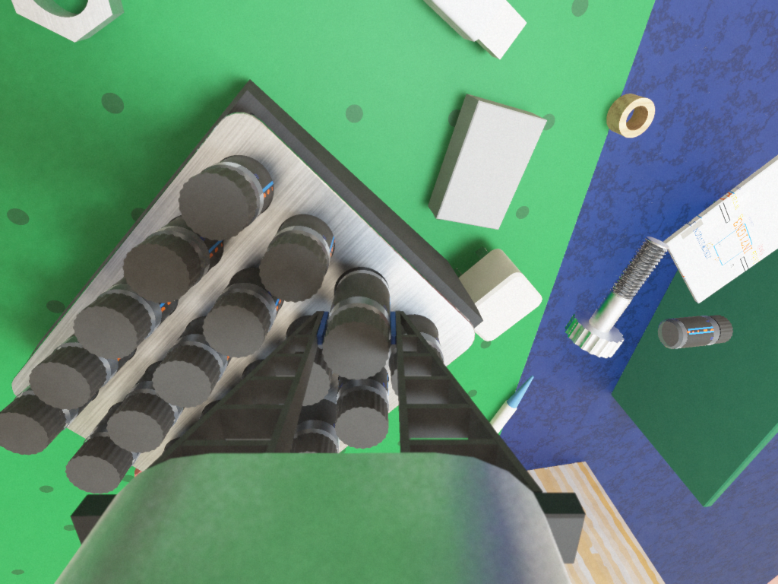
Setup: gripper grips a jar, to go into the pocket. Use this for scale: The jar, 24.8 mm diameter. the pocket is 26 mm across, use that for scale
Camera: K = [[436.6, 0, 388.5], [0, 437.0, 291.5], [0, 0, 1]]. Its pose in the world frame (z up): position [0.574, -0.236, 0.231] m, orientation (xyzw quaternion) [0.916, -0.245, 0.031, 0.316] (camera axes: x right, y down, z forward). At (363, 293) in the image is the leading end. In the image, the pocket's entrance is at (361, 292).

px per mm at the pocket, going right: 2.1
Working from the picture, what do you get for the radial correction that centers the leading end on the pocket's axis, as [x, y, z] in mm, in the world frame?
[-1.0, -0.4, 0.0]
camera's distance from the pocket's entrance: 20.4 cm
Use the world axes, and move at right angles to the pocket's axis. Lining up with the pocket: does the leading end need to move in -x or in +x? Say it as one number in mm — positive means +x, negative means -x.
-1.0
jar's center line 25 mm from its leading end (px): (360, 317)
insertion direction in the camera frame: [-0.03, -0.41, 0.91]
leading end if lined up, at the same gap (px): (361, 295)
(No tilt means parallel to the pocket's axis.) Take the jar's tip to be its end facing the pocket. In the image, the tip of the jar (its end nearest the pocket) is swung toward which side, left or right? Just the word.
right
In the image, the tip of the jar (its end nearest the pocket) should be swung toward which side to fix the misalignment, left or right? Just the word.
left
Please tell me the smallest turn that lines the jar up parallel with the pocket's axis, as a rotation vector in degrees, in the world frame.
[2, 1, 0]
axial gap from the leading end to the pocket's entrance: 2.9 mm
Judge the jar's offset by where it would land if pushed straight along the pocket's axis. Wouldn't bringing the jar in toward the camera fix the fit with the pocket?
No
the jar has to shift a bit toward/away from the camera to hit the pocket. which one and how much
away, 0.8 mm
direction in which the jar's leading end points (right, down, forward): [0.00, -0.38, 0.92]
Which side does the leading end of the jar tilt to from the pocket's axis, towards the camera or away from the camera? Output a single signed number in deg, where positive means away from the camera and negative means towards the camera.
+2
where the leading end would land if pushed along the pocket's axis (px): (363, 291)
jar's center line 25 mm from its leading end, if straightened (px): (361, 319)
